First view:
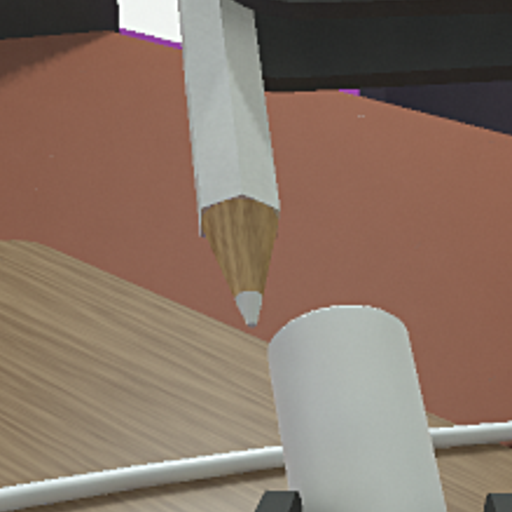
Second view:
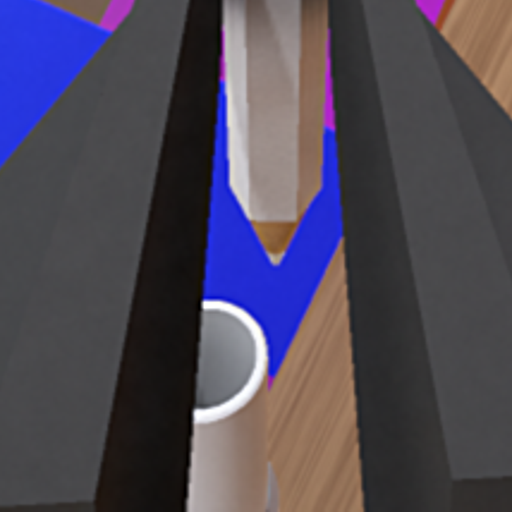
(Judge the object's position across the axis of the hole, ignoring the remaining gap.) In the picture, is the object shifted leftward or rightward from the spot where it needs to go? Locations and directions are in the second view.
It's shifted rightward.
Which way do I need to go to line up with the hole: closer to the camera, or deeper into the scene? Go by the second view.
Closer to the camera.
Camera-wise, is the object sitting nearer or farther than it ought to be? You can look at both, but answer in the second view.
farther
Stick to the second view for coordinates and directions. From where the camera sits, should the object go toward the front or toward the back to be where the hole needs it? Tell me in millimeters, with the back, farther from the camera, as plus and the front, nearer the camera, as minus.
-6.7 mm
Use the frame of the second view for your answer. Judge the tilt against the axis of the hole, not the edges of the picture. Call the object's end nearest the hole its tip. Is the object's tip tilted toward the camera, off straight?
No.
